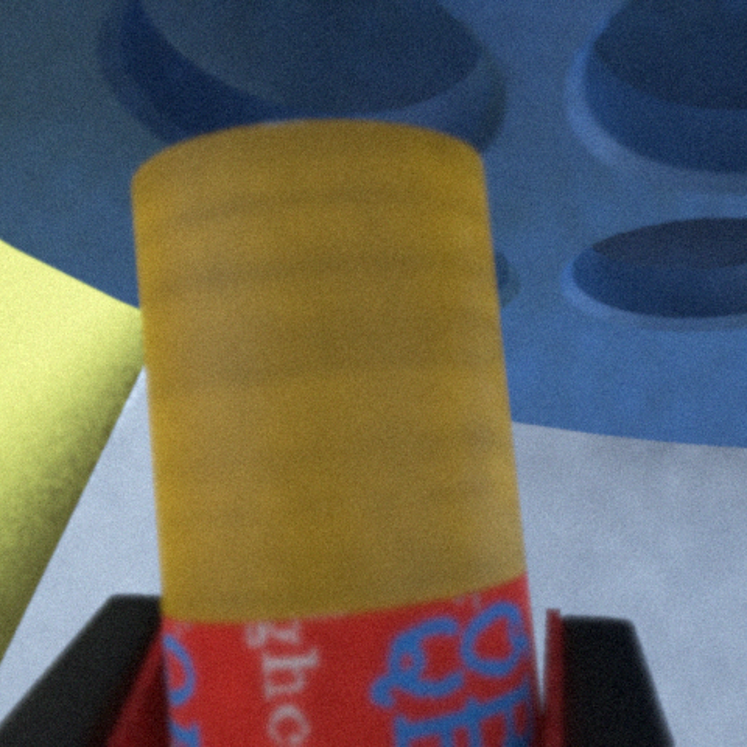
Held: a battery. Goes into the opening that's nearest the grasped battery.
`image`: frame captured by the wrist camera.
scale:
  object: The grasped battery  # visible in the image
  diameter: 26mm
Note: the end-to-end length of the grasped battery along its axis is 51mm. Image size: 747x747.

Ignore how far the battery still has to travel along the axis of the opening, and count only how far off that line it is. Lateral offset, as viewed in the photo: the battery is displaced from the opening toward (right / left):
Right
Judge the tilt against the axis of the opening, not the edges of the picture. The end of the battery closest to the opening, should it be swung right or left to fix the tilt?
It should be swung right.
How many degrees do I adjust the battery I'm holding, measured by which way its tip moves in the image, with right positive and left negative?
11°
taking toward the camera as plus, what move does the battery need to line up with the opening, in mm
+4 mm
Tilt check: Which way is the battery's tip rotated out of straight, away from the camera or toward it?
The tip is rotated 10° toward the camera.
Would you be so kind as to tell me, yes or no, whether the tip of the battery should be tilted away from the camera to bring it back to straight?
Yes
